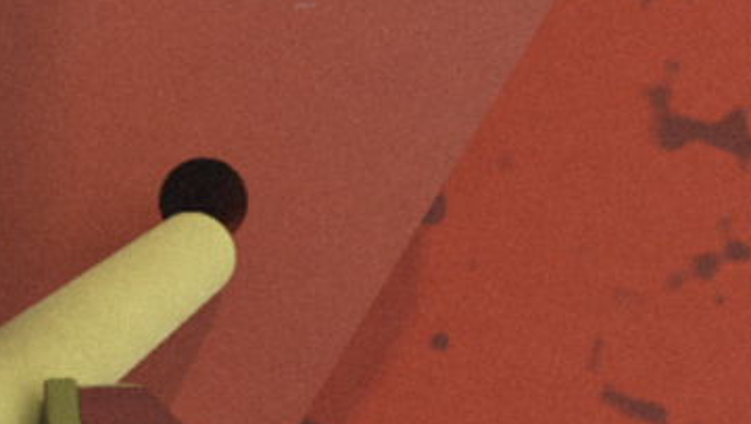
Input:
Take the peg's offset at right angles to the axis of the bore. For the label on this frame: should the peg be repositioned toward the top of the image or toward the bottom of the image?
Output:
Top
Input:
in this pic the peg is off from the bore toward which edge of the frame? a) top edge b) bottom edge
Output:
b
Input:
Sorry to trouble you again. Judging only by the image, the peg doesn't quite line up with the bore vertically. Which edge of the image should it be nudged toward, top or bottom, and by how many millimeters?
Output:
Top, 2.7 mm
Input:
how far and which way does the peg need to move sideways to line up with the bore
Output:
0.8 mm right
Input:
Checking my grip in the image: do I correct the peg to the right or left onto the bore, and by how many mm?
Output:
Right, 0.8 mm
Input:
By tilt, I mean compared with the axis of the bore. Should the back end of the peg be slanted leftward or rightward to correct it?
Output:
It should be slanted rightward.
